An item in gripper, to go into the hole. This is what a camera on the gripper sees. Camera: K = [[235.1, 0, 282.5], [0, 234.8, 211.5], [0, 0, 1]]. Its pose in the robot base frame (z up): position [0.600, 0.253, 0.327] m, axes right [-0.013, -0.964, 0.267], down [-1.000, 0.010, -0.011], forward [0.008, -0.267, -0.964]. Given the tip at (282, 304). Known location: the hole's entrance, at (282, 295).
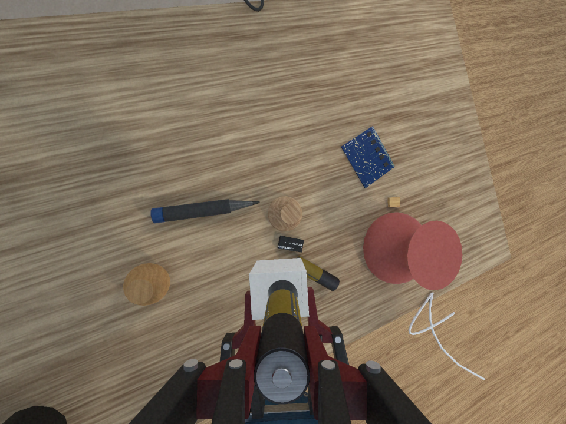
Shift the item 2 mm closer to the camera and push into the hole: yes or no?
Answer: Yes. It's already straight, so go ahead.
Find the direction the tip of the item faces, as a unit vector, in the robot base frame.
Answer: [0.00, -0.27, -0.96]
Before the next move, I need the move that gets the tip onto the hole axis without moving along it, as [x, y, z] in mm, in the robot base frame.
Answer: [2.2, 0.1, 0.0]
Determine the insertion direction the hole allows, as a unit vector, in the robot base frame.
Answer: [0.00, -0.27, -0.96]
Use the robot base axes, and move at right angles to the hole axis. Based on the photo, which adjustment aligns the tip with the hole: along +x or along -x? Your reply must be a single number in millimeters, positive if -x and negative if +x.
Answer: -2
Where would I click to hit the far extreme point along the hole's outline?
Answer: (282, 310)
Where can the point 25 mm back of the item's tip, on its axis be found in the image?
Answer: (282, 321)
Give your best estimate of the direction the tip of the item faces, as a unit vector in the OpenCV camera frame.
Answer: [0.00, 0.01, 1.00]
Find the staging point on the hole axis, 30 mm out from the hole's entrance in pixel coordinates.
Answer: (282, 312)
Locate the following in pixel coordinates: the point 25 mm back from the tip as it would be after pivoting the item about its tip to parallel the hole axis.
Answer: (282, 321)
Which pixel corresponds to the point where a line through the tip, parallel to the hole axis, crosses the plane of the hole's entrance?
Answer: (282, 298)
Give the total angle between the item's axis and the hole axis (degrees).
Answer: 0
